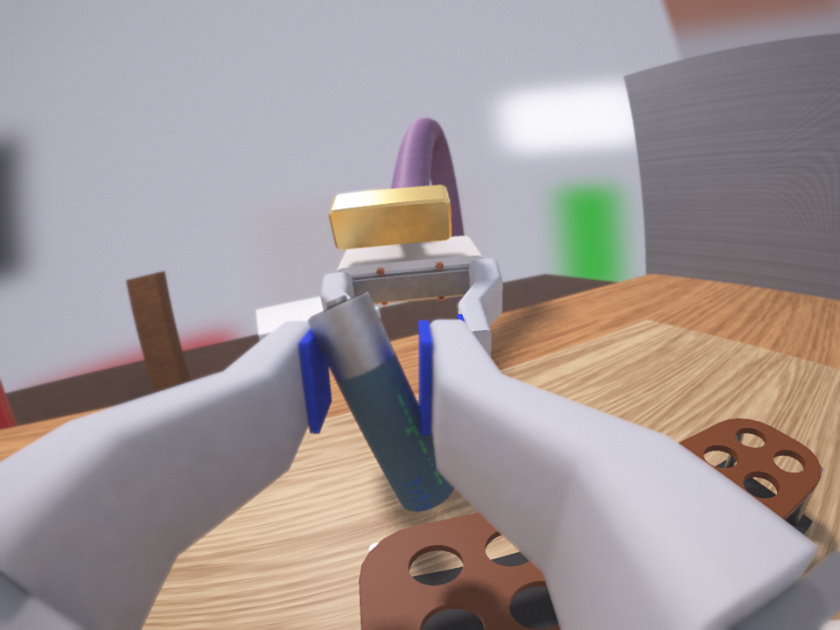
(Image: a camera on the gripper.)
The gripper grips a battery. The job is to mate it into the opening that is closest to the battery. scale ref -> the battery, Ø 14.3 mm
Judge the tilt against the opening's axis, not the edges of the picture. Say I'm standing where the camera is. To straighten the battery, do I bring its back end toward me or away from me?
Toward

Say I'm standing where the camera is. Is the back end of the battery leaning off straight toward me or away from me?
Away

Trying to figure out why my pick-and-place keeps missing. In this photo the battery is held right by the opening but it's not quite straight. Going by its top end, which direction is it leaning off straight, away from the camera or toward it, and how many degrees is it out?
Away from the camera, 7°

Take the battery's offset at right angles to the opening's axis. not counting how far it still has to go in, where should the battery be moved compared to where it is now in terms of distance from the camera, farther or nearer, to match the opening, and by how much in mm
nearer, 3.1 mm

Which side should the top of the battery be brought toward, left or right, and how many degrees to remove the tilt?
Right, 16°

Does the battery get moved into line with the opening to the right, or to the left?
left
